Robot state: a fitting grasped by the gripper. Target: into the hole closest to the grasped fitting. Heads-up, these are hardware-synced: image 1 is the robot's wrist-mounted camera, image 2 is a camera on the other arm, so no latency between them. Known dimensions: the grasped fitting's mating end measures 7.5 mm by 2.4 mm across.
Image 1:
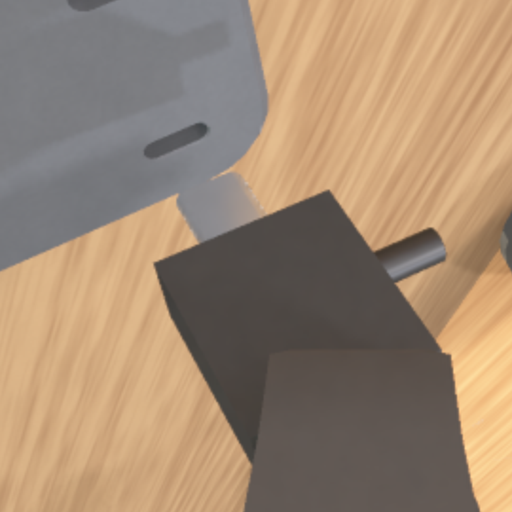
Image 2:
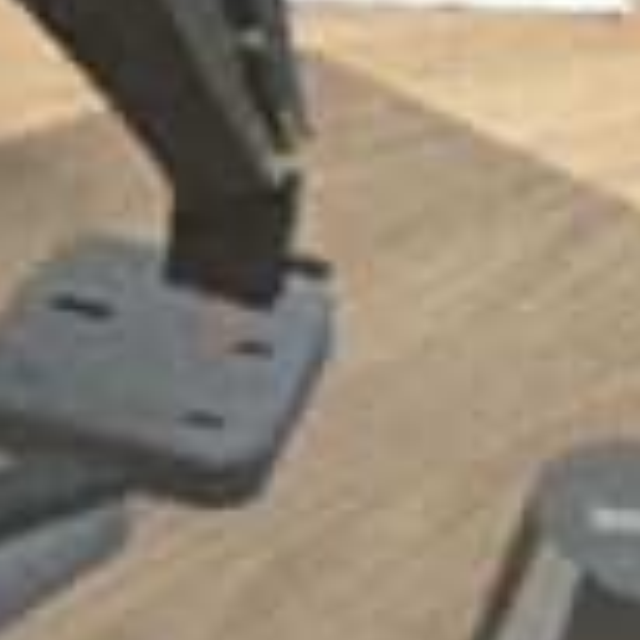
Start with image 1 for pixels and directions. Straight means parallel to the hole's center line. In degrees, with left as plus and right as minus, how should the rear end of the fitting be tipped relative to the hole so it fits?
+2°
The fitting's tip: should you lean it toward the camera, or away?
toward
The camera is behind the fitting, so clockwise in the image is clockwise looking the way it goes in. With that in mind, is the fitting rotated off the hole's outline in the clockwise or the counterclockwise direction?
It's rotated off in the clockwise direction.
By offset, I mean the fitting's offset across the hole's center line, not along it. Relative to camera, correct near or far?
Far
